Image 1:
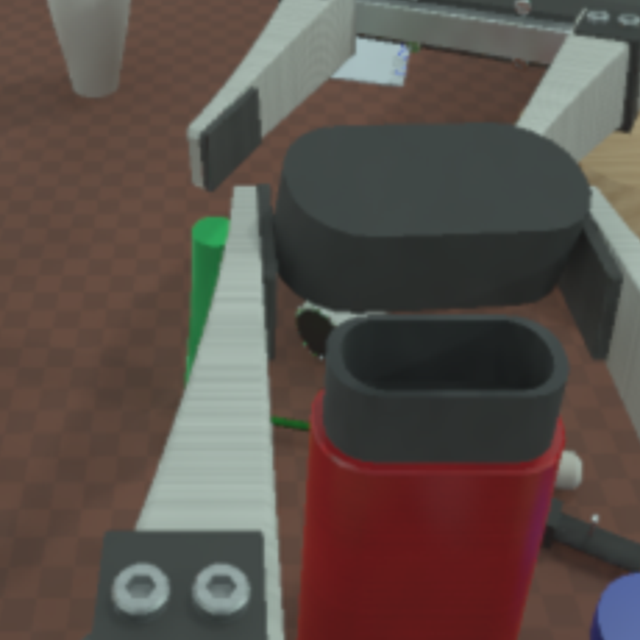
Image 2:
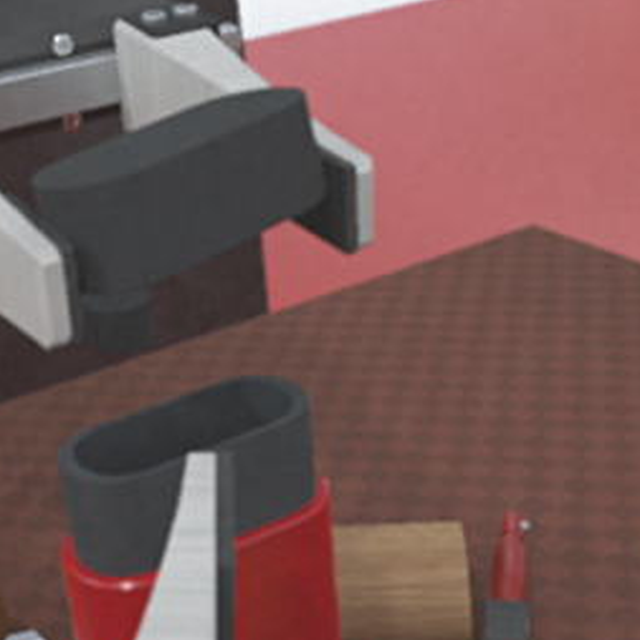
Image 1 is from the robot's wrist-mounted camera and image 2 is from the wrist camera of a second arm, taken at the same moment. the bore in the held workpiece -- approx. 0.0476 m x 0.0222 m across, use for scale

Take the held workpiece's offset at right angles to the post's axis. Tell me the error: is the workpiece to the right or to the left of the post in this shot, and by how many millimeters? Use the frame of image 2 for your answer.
To the right, 6.3 millimeters

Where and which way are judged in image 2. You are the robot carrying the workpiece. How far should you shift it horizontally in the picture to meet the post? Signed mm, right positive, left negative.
-6.3 mm

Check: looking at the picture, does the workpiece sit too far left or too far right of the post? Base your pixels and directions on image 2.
Too far right

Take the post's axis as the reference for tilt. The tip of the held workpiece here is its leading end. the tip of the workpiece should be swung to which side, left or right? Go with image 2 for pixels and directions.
left

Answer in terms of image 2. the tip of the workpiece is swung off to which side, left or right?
right

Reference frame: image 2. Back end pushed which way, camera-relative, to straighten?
Toward the camera.

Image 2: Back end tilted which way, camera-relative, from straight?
Away from the camera.

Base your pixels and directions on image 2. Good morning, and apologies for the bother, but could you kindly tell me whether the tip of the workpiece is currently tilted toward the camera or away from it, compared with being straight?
Toward

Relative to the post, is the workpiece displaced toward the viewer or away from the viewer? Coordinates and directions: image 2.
Away from the viewer

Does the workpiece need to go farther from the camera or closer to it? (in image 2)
Closer to the camera, by 10.2 mm.
